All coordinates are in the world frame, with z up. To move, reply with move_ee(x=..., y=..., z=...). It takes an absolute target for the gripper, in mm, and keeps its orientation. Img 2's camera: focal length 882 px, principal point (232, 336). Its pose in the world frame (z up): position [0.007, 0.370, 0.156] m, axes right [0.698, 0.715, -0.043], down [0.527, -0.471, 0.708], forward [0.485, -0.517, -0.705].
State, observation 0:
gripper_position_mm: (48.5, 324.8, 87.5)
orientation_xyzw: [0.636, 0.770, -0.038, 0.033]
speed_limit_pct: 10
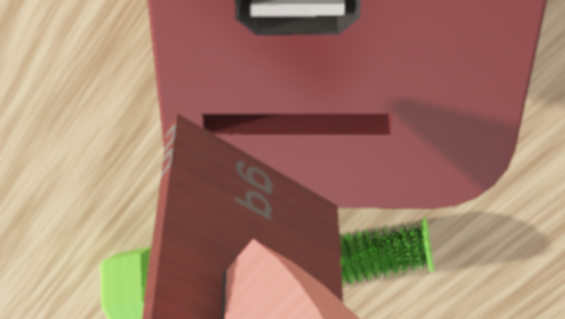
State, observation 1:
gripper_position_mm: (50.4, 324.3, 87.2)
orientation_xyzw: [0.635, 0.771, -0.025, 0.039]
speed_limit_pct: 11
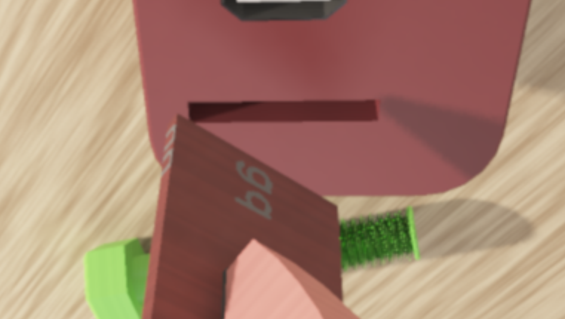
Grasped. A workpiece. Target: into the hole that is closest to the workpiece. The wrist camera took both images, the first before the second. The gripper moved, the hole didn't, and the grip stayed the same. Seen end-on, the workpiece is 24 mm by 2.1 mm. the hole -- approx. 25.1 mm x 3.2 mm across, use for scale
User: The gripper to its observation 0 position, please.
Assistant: move_ee(x=48.5, y=324.8, z=87.5)
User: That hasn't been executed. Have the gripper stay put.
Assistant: move_ee(x=50.4, y=324.3, z=87.2)
